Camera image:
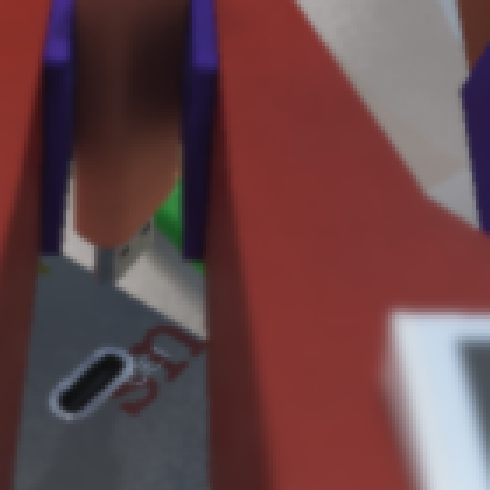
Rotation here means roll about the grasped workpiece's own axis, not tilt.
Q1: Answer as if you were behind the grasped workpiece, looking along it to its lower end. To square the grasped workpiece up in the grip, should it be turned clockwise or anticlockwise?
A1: Anticlockwise
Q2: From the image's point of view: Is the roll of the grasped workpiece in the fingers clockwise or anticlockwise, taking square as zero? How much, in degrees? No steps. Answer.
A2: Clockwise, 31 degrees
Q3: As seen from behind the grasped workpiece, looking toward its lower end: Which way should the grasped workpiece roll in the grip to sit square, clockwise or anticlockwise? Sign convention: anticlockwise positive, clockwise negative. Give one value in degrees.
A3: 31
